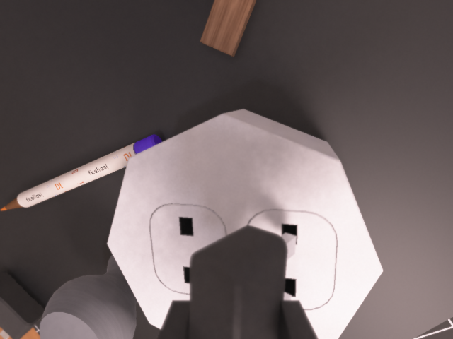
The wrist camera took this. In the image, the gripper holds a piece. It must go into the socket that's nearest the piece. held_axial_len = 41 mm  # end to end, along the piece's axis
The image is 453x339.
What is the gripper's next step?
Swing the piece's back end 25° right and 4° away from the camera, pivoting on its leading end. Twist it 2° counterclockwise, as seen from its back end. Then slide it straight in.

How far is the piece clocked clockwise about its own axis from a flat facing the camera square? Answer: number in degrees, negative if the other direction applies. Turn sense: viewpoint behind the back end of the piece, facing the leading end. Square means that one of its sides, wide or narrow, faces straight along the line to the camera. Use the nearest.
-34
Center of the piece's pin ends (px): [288, 272]
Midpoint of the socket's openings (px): [288, 261]
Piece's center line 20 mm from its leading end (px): [257, 301]
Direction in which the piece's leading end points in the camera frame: [0.62, -0.14, 0.77]
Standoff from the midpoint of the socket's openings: 6.6 mm
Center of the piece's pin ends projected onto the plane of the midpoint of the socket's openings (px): [288, 261]
